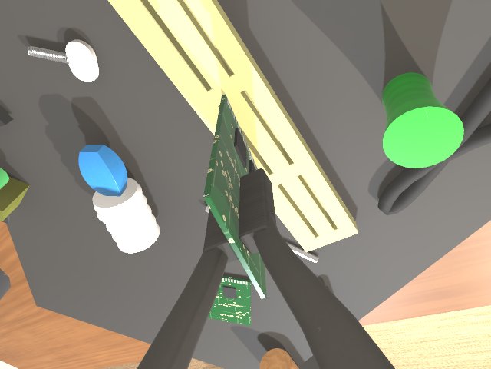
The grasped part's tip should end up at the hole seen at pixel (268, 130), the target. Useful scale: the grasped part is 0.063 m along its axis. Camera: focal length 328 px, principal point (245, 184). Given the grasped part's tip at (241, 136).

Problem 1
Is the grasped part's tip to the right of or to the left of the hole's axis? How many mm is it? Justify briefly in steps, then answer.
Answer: Tip at (241, 136), hole at (268, 130)
Gap along the axis ≈ 0.4 mm
Pushed straight in, it lands at (241, 136)
Its miss has a component of 26.0 px left
Scale that way ≈ 2.54 px/mm
Offset = 26.0 / 2.54 = 10.2 mm
So: left, 10.2 mm
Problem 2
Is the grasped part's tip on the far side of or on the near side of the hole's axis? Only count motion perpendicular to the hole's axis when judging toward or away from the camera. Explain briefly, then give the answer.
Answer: Tip at (241, 136), hole at (268, 130)
Gap along the axis ≈ 0.4 mm
Pushed straight in, it lands at (241, 136)
Its miss has a component of 8.5 px to the far side
Scale that way ≈ 2.27 px/mm
Offset = 8.5 / 2.27 = 3.7 mm
So: far side
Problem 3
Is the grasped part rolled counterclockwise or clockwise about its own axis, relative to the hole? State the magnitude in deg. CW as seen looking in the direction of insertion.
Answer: clockwise, 13°
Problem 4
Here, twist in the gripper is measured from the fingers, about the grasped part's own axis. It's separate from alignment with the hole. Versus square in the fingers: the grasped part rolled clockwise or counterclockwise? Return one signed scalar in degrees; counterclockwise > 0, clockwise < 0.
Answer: -7
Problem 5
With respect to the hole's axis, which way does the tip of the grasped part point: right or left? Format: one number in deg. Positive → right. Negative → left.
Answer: -4
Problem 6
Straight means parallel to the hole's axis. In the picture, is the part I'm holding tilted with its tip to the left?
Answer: Yes
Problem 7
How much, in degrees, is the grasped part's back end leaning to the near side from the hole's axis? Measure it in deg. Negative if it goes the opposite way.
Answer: +2
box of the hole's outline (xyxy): [240, 89, 293, 165]
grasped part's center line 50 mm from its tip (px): (239, 219)
